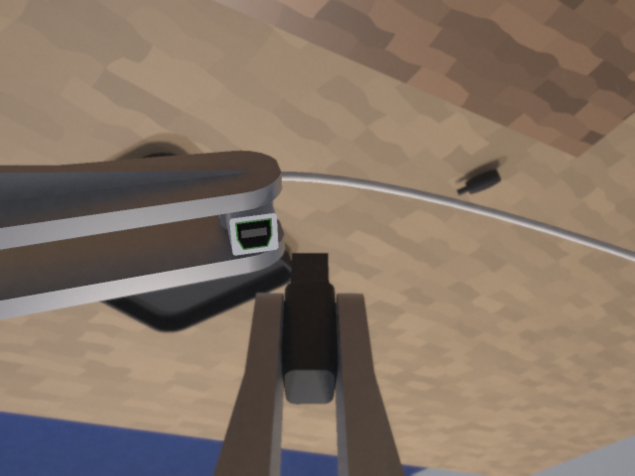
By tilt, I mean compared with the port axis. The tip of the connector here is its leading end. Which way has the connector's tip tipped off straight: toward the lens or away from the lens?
Away from the lens, by 4°.
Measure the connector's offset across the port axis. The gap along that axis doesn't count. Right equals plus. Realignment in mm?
-10.2 mm
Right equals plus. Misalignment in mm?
10.2 mm
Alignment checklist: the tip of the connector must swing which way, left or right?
left
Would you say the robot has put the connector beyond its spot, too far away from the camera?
No
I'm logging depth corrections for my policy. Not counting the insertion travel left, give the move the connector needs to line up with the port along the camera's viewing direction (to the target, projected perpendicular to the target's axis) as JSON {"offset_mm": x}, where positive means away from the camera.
{"offset_mm": 2.0}
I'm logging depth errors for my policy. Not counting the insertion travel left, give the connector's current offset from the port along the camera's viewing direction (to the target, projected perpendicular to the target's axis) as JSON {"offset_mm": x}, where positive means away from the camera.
{"offset_mm": -2.0}
